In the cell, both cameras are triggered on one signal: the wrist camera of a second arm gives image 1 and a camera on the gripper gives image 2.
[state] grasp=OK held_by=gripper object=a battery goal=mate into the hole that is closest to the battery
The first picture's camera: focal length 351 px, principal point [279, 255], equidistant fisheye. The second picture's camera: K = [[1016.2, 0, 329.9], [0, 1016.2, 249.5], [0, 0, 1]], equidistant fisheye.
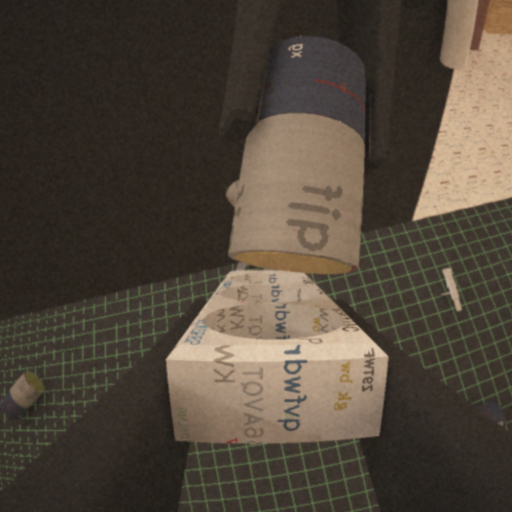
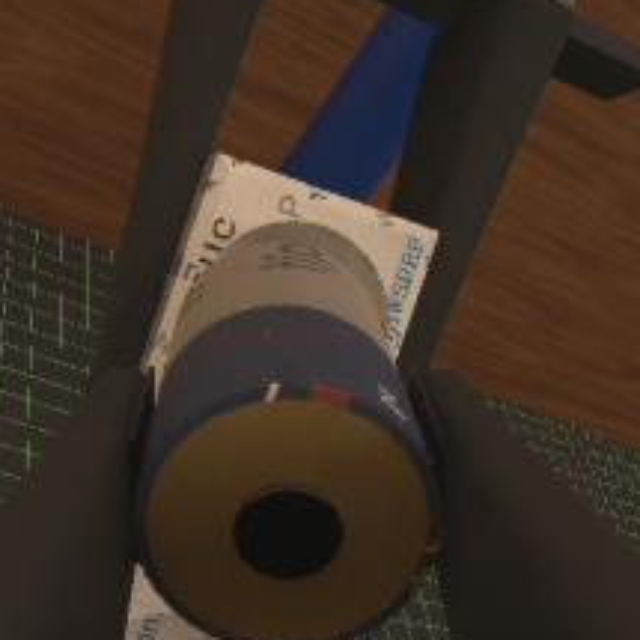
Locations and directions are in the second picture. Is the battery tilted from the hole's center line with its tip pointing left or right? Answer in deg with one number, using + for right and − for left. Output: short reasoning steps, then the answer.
Tip at [277, 340]
50 mm back along its center line: [285, 482]
If it were straight, that would be at [369, 407]
The difference has a component of 80.7 px left
At about 8.52 px/mm, that's 80.7 / 8.52 = 9.5 mm
Its back end leans asin(9.5 / 50) = 11° that way, so its tip points right
=> 11
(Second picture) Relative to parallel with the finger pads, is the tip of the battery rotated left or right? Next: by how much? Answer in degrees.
0°
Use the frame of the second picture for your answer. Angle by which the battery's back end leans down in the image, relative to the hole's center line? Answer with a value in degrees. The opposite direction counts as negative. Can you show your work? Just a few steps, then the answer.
Tip at [277, 340]
50 mm back along its center line: [285, 482]
If it were straight, that would be at [369, 407]
The difference has a component of 73.7 px down in the image
At about 8.45 px/mm, that's 73.7 / 8.45 = 8.7 mm
Its back end leans asin(8.7 / 50) = 10° that way, so its tip points up in the image
=> 10
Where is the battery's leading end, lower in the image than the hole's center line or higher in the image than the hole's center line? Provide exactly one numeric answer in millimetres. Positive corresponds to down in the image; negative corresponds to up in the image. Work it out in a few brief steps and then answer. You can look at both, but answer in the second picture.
Tip at [277, 340], hole at [292, 321]
Gap along the axis ≈ 13.2 mm
Pushed straight in, it lands at [261, 328]
Its miss has a component of 5.8 px down in the image
Scale that way ≈ 5.7 px/mm
Offset = 5.8 / 5.7 = 1.0 mm
=> 1.0
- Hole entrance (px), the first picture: [274, 318]
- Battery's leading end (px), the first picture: [292, 264]
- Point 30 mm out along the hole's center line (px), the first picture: [274, 197]
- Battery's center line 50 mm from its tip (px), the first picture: [309, 99]
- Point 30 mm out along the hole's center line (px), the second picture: [338, 349]
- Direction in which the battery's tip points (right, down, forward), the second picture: [-0.07, -0.24, 0.97]
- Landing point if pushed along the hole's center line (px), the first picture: [292, 315]
